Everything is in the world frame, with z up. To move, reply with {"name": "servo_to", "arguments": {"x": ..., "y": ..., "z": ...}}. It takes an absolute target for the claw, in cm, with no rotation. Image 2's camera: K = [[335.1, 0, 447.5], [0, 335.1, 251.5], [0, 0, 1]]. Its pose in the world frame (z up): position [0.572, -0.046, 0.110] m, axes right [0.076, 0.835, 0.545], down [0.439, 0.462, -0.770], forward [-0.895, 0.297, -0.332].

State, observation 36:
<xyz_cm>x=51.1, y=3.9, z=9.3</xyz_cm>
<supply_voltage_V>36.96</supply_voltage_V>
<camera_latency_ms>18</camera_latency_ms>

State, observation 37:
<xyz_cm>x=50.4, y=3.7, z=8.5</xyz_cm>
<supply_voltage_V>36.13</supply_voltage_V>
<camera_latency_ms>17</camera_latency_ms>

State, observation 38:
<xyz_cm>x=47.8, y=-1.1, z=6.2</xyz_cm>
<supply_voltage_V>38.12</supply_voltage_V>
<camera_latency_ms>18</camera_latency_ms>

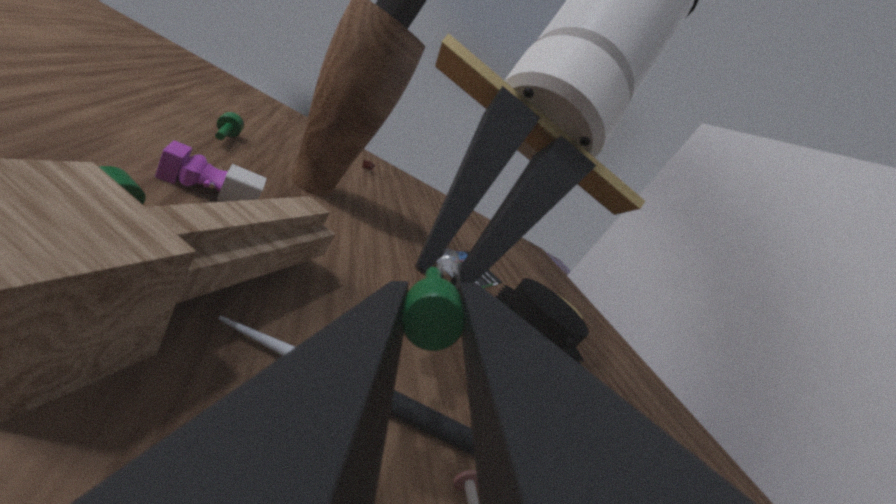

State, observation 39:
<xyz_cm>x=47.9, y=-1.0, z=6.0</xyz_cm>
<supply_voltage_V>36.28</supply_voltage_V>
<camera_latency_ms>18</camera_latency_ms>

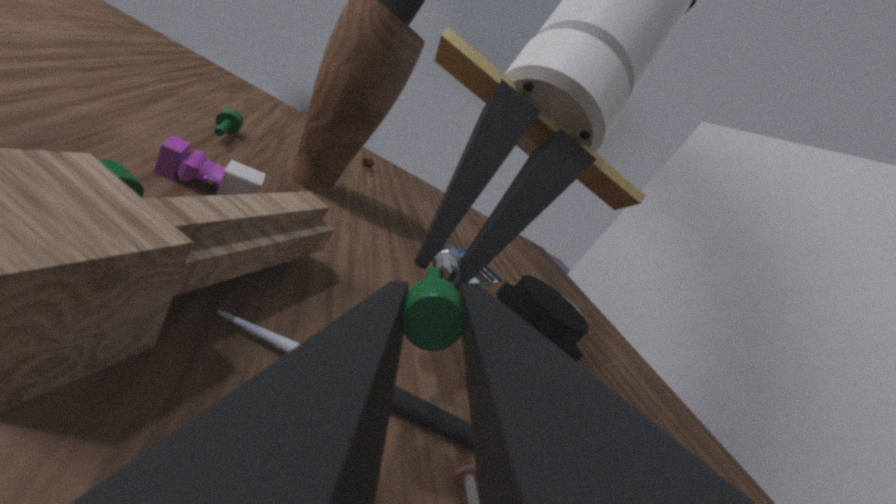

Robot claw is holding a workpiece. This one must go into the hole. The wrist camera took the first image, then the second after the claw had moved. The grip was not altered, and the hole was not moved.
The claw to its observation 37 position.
{"name": "servo_to", "arguments": {"x": 50.4, "y": 3.7, "z": 8.5}}
